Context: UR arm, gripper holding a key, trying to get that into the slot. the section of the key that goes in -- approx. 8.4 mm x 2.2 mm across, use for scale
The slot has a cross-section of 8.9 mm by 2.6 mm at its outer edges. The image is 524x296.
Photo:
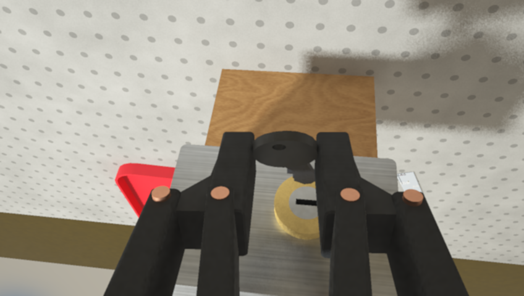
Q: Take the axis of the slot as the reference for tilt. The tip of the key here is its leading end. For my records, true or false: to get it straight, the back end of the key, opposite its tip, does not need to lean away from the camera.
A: False

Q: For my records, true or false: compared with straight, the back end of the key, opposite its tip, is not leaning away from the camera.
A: True

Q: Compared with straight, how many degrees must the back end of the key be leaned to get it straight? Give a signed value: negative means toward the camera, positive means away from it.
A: +9.0°

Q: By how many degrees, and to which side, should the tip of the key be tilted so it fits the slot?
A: 16.1° to the left

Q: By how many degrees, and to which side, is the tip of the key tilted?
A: 16.1° to the right
